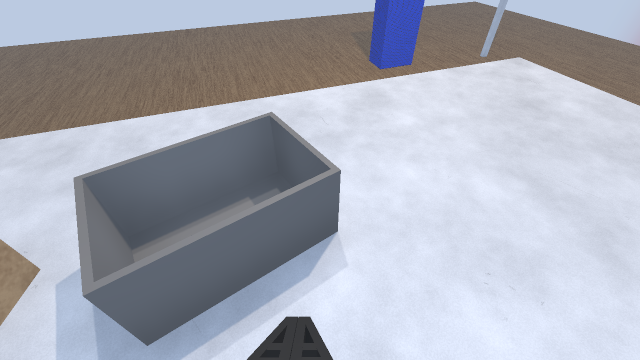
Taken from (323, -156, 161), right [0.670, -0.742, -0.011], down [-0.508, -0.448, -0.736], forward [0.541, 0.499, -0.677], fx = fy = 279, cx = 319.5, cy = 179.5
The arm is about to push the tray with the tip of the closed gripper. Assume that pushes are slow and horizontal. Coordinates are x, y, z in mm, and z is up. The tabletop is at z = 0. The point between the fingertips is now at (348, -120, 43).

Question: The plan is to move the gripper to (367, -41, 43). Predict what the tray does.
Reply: It slides along with almost no turn.

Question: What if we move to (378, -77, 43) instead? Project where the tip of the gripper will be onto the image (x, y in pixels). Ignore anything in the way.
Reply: (280, 224)

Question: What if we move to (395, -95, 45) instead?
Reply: (327, 220)

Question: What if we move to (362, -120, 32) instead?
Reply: (320, 311)

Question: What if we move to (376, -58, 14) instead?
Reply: (263, 237)

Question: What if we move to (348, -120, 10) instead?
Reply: (302, 351)

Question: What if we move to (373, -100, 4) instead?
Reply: (307, 292)

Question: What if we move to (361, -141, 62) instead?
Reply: (362, 316)

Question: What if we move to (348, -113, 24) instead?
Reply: (290, 330)
